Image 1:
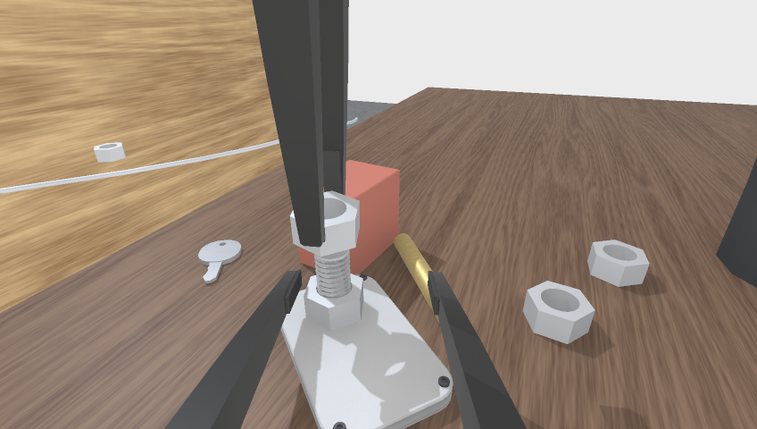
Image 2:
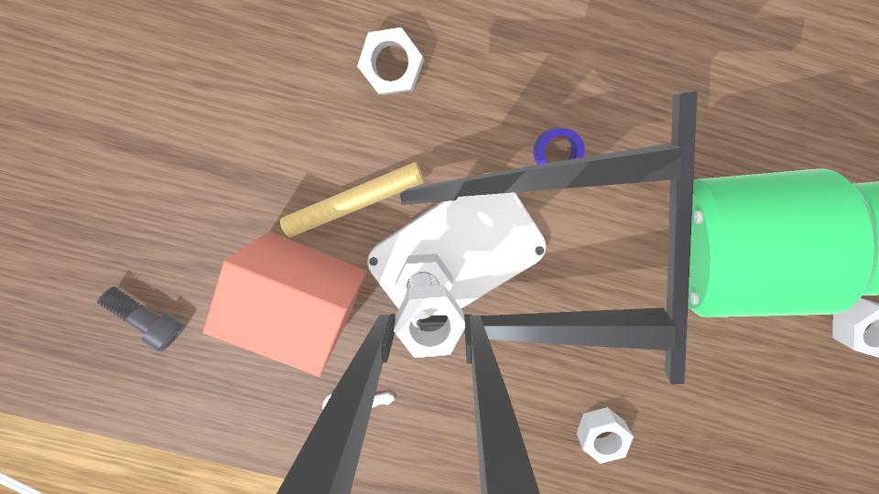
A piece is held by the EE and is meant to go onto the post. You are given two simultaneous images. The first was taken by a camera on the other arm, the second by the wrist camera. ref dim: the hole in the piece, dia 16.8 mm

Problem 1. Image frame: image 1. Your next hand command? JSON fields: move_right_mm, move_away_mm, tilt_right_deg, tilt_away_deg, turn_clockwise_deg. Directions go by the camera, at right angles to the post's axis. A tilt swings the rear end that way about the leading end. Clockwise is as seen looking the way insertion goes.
{"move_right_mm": 1.3, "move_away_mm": 4.2, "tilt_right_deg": -1, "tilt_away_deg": 5, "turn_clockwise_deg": 0}
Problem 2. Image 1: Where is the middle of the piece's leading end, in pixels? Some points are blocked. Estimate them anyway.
[327, 235]
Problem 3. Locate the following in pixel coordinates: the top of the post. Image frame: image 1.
[331, 249]
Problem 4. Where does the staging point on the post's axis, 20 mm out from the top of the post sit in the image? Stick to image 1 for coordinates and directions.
[328, 209]
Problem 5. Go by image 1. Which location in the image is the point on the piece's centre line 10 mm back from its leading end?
[326, 215]
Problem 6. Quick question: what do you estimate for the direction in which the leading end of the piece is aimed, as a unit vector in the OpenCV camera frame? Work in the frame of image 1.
[-0.01, 0.85, 0.52]
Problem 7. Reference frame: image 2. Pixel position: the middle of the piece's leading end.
[429, 314]
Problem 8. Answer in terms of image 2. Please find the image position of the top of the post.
[420, 304]
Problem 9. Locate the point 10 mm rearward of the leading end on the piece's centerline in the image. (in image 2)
[429, 323]
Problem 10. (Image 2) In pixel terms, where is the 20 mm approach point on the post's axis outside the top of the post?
[417, 324]
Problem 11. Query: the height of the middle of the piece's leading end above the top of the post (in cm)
0.98 cm
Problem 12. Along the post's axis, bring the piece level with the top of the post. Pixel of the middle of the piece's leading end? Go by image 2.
[430, 304]
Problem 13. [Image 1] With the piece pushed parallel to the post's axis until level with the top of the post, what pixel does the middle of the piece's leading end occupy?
[329, 255]
